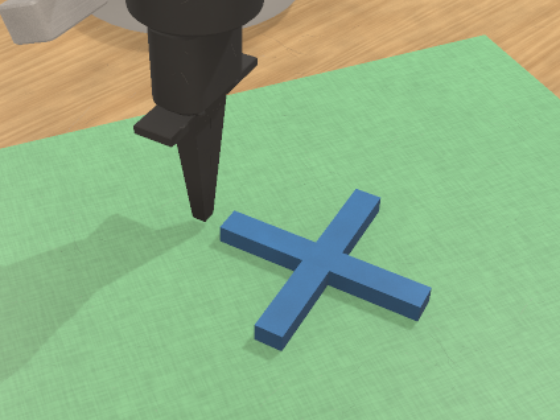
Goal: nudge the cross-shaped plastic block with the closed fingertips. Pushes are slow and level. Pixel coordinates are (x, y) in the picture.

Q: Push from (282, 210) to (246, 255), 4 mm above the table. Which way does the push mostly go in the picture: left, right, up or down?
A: down

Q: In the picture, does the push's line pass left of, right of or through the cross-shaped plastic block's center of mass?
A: Left of it

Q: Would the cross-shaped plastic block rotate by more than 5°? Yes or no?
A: Yes
